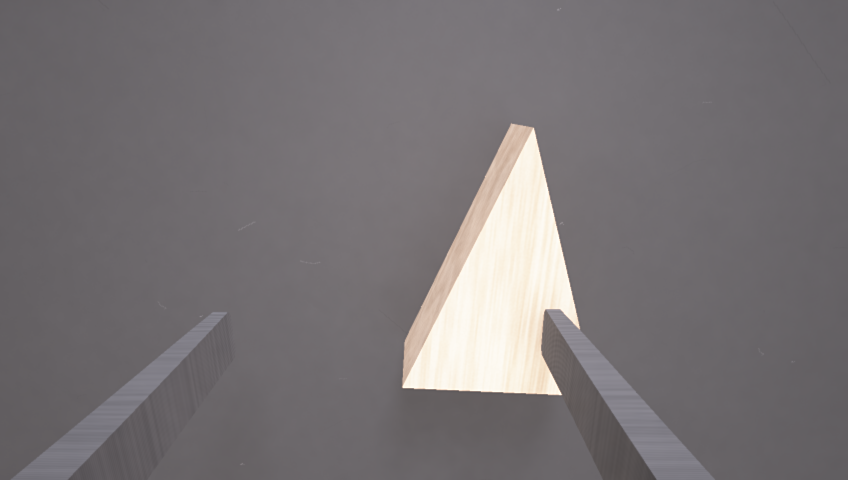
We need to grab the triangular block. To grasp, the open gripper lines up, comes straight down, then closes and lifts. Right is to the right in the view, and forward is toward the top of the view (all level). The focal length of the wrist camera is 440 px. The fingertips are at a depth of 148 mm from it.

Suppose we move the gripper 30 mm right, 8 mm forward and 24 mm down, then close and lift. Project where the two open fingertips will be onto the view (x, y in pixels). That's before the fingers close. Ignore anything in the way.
[335, 282] and [605, 280]

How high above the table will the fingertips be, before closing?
9 mm

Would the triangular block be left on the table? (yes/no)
no

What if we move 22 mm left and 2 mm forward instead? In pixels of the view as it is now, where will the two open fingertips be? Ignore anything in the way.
[165, 328] and [476, 326]

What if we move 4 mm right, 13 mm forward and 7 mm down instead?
[248, 289] and [551, 287]

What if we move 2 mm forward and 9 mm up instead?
[220, 341] and [550, 338]
